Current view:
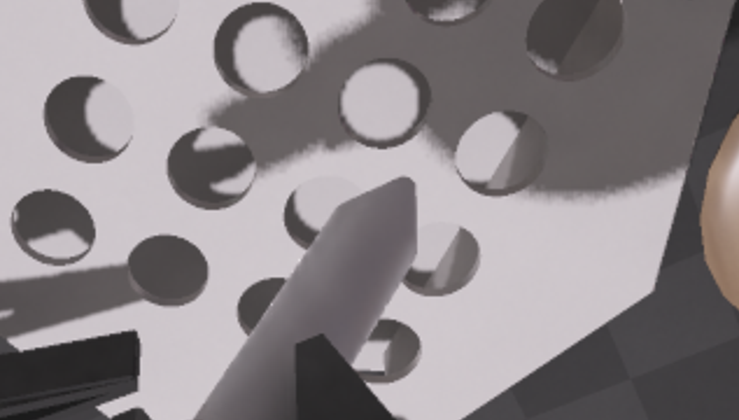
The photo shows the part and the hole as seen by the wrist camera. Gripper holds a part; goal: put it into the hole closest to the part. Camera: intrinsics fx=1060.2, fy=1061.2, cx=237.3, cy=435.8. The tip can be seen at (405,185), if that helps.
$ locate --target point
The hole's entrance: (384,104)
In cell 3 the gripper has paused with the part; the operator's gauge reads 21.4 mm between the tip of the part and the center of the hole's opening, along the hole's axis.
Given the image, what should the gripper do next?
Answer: Swing the part's tail end 28° right and 9° towards the camera, pivoting on its tip. Move the part 1.3 mm left and 4.0 mm towards the camera. Then slide it straight in.
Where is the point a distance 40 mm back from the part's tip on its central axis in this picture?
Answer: (285,375)
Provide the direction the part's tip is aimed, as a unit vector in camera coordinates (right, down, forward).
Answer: [0.47, -0.73, 0.50]
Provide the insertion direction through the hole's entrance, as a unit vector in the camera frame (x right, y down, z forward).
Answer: [0.05, -0.63, 0.77]
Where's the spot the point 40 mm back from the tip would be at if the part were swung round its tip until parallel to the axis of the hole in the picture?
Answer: (431,338)
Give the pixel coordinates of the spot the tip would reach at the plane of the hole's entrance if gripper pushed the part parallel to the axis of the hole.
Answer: (396,126)
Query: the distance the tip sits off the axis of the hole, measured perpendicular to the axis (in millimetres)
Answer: 4.2 mm
